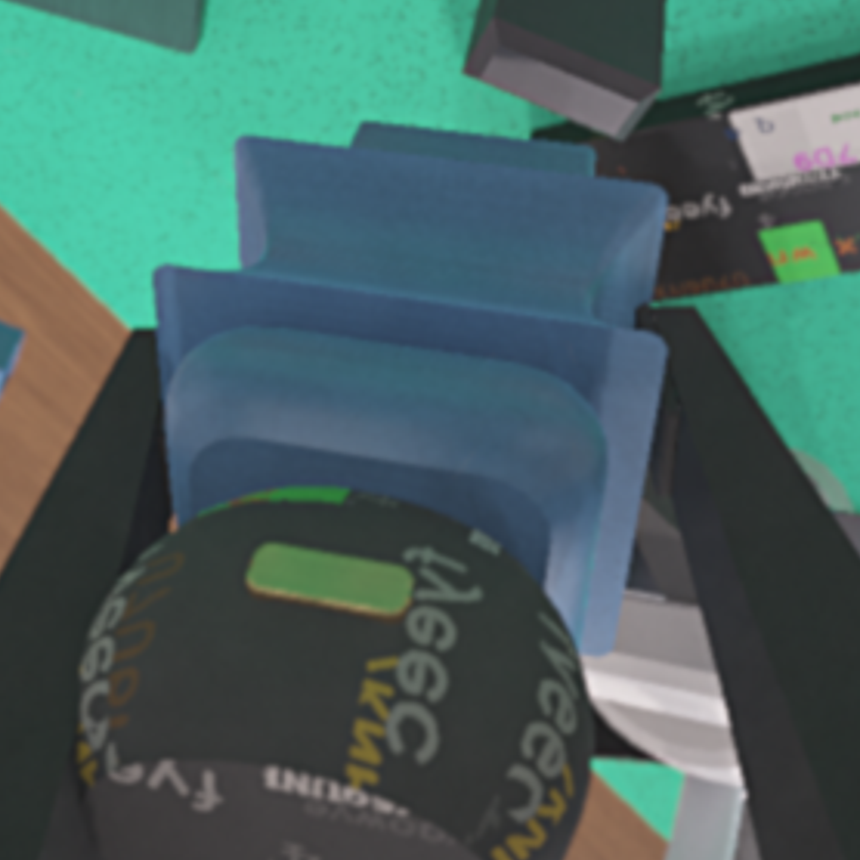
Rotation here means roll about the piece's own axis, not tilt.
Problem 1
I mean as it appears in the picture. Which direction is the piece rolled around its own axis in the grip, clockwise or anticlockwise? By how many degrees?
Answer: Clockwise, 4°
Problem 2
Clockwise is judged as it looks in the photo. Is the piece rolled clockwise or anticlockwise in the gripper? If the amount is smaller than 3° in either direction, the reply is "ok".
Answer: Clockwise
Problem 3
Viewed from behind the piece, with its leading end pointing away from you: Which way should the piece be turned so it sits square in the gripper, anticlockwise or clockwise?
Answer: Anticlockwise
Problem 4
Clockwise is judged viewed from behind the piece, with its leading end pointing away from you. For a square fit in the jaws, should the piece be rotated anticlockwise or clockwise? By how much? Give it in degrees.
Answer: Anticlockwise, 4°
